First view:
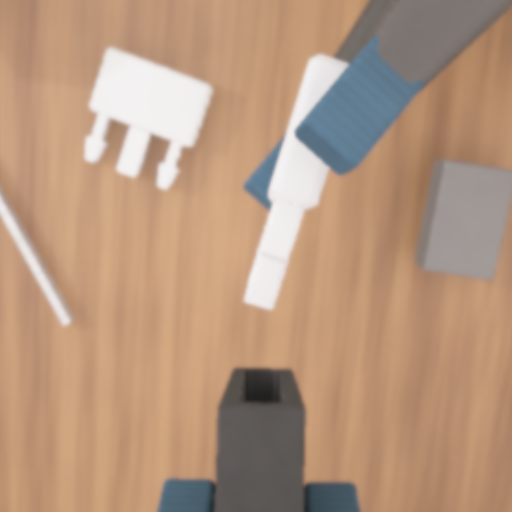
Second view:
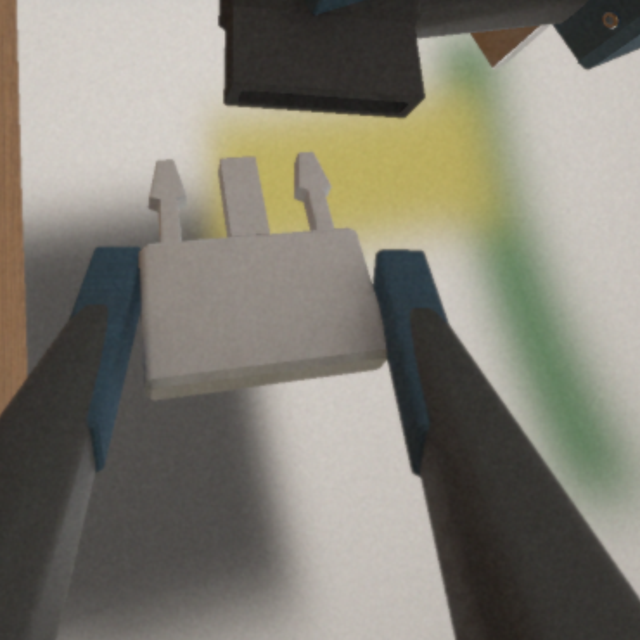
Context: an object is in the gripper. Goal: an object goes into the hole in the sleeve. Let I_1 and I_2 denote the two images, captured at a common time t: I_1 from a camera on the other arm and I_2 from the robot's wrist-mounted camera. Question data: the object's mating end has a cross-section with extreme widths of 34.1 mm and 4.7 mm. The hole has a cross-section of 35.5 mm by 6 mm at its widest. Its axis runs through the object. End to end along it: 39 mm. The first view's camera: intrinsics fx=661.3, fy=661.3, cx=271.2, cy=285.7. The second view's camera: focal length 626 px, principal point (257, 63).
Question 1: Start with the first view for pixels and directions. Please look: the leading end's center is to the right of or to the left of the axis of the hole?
left
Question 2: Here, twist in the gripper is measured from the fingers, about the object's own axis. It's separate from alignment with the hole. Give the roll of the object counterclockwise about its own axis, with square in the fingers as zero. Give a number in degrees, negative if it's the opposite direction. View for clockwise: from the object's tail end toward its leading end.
-8
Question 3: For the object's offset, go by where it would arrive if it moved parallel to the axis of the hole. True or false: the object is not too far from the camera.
False
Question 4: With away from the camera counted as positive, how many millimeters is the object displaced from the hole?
18 mm
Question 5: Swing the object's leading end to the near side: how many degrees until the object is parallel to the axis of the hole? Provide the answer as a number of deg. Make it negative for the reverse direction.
7
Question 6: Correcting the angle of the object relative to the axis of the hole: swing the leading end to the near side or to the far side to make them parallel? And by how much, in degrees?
7° to the near side
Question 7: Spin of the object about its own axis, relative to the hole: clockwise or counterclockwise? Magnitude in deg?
1° counterclockwise
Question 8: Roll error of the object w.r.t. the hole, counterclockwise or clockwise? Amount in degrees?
1° counterclockwise
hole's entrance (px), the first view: (262, 383)
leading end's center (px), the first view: (258, 294)
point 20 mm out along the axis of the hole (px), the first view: (265, 254)
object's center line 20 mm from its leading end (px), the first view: (292, 188)
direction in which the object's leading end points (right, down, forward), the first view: [-0.30, 0.95, 0.10]
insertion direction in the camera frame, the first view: [-0.02, 1.00, 0.00]
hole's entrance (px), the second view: (323, 102)
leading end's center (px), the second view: (236, 162)
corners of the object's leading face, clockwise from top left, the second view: (156, 160), (314, 151), (309, 165), (155, 174)
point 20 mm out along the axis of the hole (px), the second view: (329, 197)
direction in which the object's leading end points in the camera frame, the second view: [-0.16, -0.72, 0.67]
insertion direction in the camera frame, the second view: [-0.01, -0.88, 0.47]
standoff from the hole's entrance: 14 mm
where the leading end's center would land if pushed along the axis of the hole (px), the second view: (236, 98)
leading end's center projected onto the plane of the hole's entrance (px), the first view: (257, 368)
